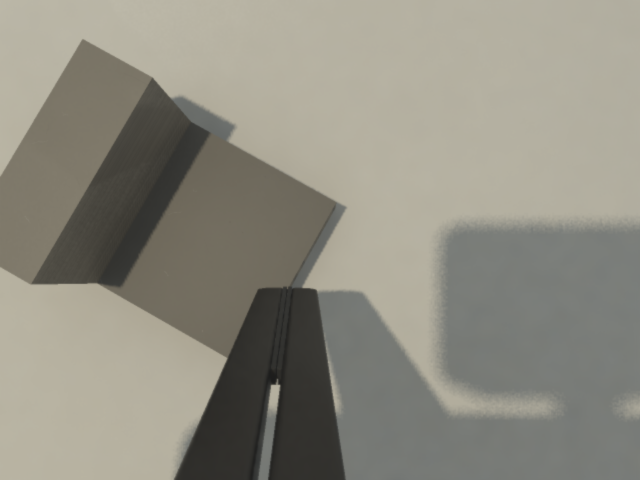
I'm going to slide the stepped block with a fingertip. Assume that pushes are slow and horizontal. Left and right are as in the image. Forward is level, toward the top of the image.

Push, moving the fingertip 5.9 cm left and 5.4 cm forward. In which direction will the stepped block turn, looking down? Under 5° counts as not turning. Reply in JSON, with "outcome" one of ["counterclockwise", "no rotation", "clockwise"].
{"outcome": "counterclockwise"}
